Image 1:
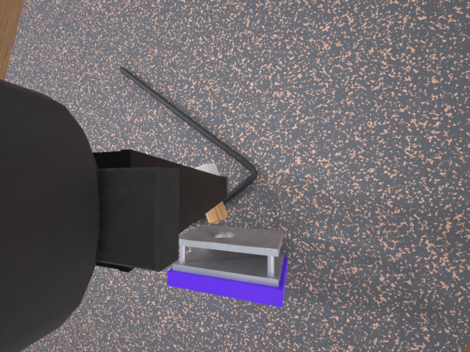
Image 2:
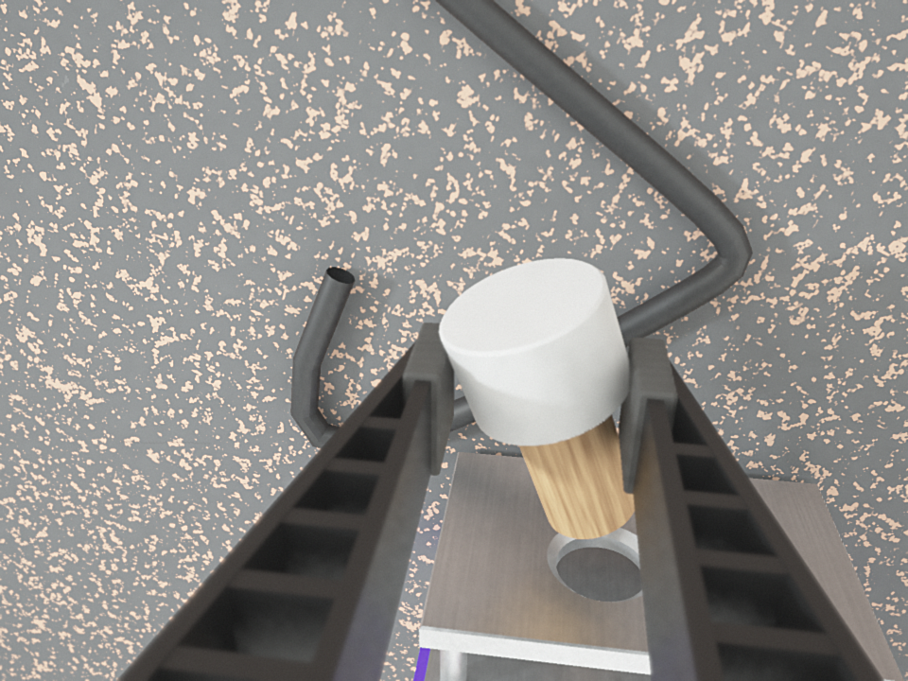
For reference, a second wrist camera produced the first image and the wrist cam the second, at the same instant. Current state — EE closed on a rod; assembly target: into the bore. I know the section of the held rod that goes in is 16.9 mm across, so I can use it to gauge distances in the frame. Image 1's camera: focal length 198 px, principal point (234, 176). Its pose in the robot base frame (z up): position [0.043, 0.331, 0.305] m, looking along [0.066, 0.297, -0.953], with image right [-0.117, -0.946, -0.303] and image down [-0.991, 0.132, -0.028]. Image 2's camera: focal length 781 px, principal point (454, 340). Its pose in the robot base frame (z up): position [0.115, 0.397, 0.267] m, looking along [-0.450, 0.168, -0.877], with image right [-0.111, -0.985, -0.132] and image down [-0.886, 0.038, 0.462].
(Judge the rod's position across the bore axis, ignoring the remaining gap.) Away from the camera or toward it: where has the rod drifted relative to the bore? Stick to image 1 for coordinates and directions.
Away from it
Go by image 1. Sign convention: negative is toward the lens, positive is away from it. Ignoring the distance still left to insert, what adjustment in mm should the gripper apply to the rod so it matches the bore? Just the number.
-1.1
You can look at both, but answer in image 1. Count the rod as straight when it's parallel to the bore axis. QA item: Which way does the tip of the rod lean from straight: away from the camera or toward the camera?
The tip leans 3° toward the camera.
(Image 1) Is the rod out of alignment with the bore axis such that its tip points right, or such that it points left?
Right
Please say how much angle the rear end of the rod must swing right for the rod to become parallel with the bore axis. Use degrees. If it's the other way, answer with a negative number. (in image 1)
20
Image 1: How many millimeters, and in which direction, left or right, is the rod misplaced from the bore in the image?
2.7 mm, left
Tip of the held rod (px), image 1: (218, 220)
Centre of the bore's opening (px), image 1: (221, 235)
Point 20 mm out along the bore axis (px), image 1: (221, 210)
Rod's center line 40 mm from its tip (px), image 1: (202, 175)
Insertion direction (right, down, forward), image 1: [0.00, 1.00, -0.03]
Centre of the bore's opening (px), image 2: (602, 560)
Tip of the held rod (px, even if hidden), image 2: (593, 509)
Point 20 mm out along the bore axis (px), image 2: (613, 476)
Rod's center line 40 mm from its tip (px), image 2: (531, 334)
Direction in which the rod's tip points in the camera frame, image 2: [0.34, 0.81, 0.48]
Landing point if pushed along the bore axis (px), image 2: (587, 558)
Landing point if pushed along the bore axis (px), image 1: (218, 234)
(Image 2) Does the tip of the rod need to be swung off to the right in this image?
No.
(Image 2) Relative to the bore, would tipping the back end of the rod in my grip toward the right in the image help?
Yes
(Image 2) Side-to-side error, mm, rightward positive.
-2.9 mm
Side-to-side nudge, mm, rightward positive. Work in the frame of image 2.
2.9 mm
